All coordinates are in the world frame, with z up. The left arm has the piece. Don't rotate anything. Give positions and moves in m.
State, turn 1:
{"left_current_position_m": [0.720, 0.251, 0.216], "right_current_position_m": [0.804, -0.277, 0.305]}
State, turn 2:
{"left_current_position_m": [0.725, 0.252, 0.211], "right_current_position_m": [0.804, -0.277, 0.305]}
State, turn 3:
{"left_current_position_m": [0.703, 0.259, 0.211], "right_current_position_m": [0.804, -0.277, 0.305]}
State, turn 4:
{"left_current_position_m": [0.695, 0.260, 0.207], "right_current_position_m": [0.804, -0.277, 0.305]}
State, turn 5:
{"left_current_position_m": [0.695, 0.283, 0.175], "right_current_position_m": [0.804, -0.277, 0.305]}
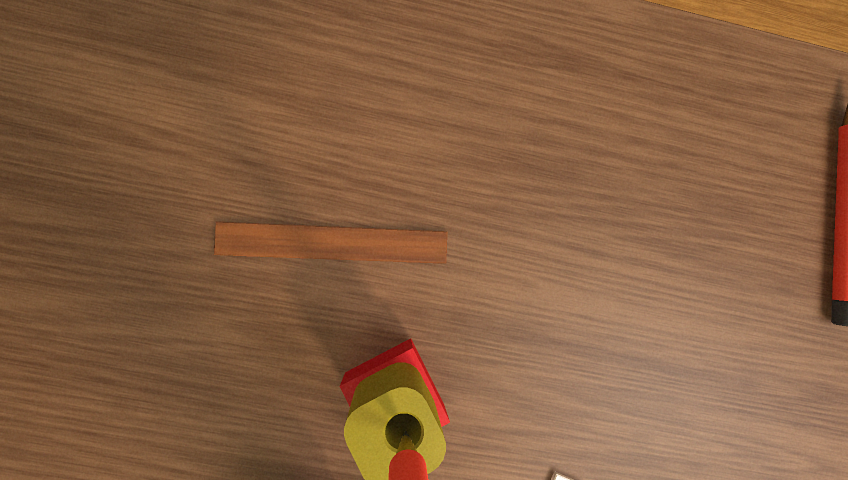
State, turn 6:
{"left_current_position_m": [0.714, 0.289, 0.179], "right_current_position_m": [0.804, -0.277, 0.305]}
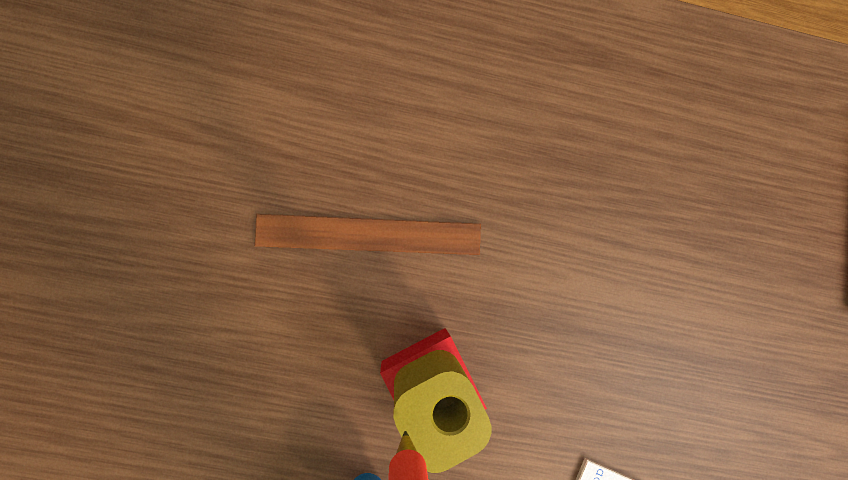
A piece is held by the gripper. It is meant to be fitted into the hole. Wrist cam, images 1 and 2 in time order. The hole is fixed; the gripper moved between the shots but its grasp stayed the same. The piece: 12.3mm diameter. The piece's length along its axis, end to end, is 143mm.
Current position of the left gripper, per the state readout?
[0.714, 0.289, 0.179]
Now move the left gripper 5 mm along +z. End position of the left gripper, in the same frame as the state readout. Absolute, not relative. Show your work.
Now at [0.714, 0.289, 0.179]
Move by [0.000, 0.000, 0.005]
x: 0.714 + 0.000 = 0.714
y: 0.289 + 0.000 = 0.289
z: 0.179 + 0.005 = 0.184
So: [0.714, 0.289, 0.184]
